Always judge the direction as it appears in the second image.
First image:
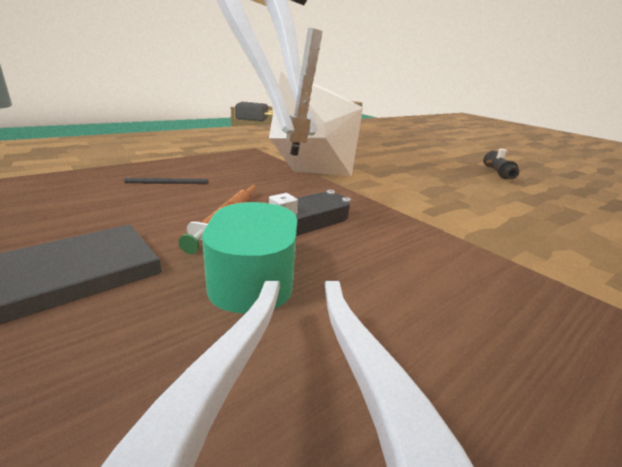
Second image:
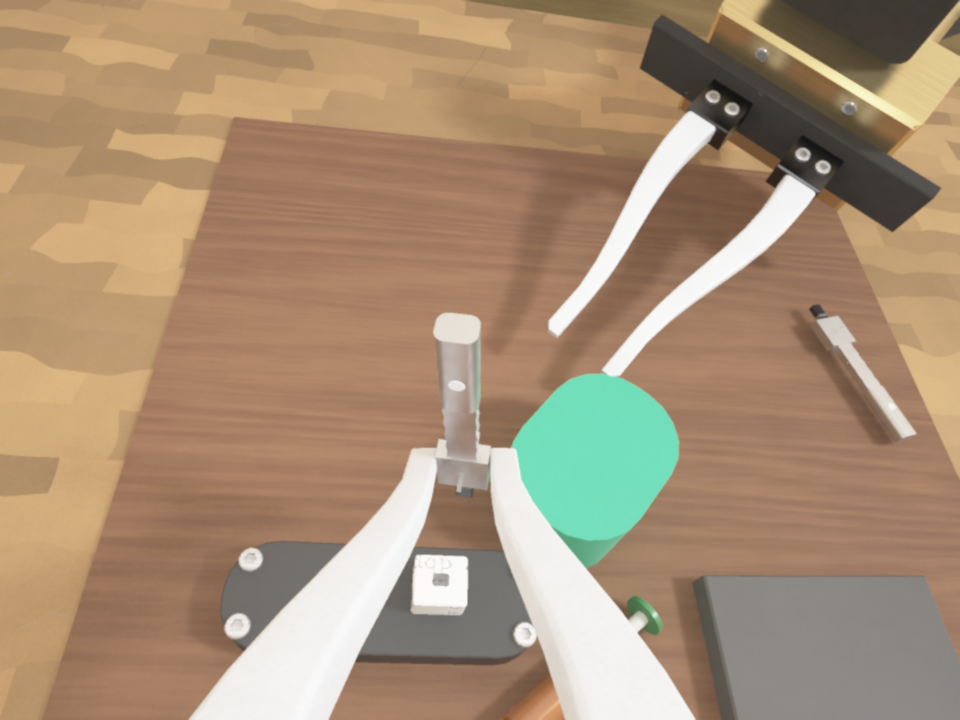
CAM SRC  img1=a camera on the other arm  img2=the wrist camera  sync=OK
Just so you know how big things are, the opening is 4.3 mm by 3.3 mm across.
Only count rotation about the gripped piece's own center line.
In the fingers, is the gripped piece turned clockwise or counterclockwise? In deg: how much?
9 degrees clockwise

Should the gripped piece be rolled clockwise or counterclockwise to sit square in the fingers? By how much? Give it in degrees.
9 degrees counterclockwise
